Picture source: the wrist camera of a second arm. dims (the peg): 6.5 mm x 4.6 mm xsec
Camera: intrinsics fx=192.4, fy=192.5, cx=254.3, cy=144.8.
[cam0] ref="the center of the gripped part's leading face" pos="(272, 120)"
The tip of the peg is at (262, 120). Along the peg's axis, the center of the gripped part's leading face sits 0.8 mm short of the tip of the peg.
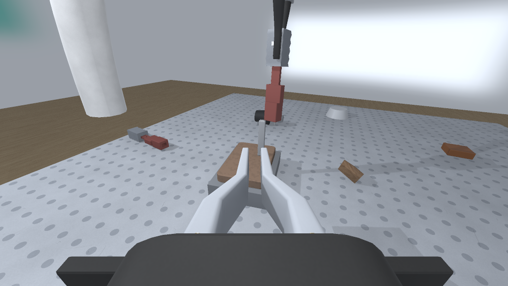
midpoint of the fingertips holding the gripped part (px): (277, 59)
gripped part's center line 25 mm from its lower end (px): (274, 94)
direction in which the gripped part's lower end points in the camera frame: [-0.04, 0.93, 0.37]
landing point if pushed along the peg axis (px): (272, 120)

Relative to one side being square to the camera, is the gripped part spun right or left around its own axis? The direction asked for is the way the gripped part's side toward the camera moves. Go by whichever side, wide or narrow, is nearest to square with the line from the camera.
left

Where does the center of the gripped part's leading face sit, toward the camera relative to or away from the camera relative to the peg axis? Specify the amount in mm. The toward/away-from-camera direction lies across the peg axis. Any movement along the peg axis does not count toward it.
Can't tell exactly from this view: somewhere between 4 mm toward and 10 mm away. I'd look again from closer, or from another side.

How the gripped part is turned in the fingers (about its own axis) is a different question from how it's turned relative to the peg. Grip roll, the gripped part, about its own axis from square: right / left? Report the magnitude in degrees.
Hard to tell from this view: probably between 34.0° left and 1.0° right. A closer look or another angle would help.

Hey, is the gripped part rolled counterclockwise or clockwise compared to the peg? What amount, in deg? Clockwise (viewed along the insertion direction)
Can't tell exactly from this view: somewhere between 33.0° clockwise and 1.0° counterclockwise. A closer look or another angle would help.
